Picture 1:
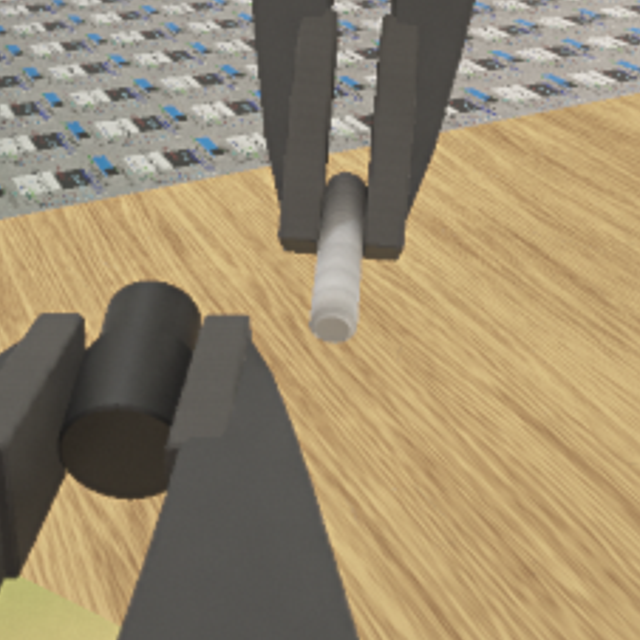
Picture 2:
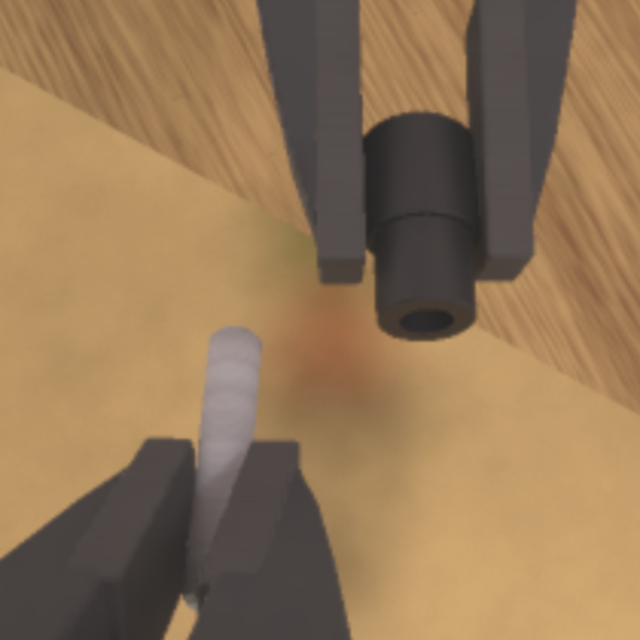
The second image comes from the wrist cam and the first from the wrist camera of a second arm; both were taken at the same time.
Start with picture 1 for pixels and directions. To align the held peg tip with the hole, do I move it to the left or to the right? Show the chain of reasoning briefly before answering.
Tip at (332, 330), hole at (154, 317)
Gap along the axis ≈ 0.4 mm
Pushed straight in, it lands at (332, 331)
Its miss has a component of 178.8 px to the right
Scale that way ≈ 5.96 px/mm
Offset = 178.8 / 5.96 = 30.0 mm
=> Left
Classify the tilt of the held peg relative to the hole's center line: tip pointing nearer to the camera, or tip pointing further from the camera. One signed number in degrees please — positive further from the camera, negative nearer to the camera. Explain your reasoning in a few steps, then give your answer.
Tip at (332, 330)
30 mm back along its center line: (342, 226)
If it were straight, that would be at (331, 235)
The difference has a component of 10.1 px nearer to the camera
At about 4.41 px/mm, that's 10.1 / 4.41 = 2.3 mm
Its back end leans asin(2.3 / 30) = 4° that way, so its tip points further from the camera
=> 4
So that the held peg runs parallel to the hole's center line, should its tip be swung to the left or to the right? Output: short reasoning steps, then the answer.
Tip at (332, 330)
30 mm back along its center line: (342, 226)
If it were straight, that would be at (331, 235)
The difference has a component of 9.3 px to the right
At about 5.19 px/mm, that's 9.3 / 5.19 = 1.8 mm
Its back end leans asin(1.8 / 30) = 3° that way, so its tip points to the left
=> Right
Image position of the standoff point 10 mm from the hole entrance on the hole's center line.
(161, 283)
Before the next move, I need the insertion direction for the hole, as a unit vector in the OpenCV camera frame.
[0.00, 0.57, -0.82]
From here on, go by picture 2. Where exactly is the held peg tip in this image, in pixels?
(236, 335)
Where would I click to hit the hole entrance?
(426, 321)
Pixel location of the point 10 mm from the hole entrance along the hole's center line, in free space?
(430, 380)
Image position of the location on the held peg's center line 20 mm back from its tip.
(225, 451)
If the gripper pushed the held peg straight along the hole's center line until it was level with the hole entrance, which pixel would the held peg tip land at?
(236, 332)
